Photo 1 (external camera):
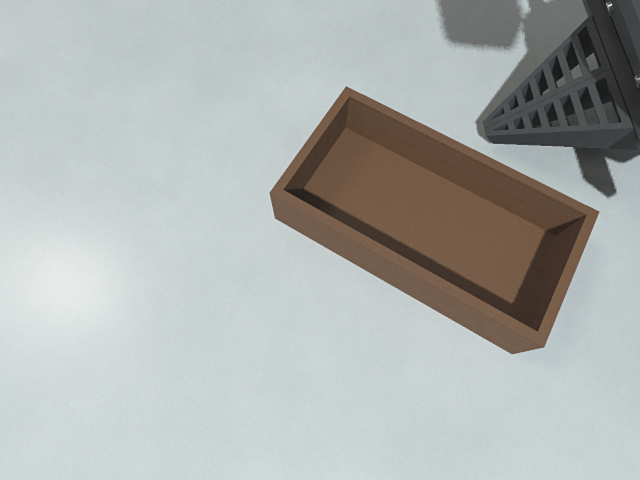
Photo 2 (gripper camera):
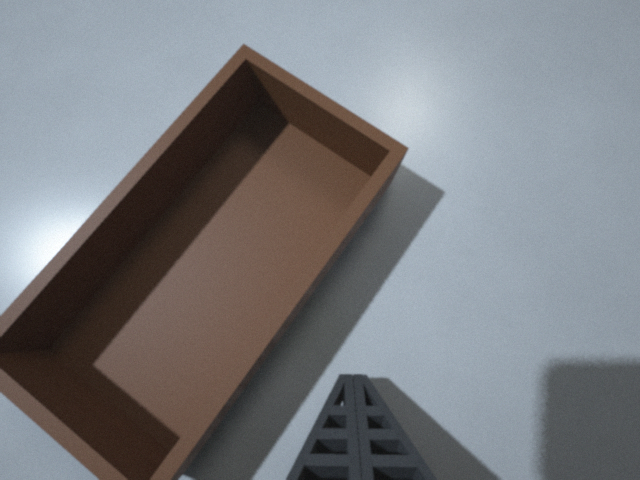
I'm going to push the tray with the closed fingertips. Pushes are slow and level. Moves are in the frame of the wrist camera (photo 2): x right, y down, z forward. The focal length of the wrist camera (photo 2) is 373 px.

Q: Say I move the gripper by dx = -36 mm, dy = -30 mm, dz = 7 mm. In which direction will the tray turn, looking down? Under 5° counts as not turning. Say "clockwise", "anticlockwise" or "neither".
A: neither
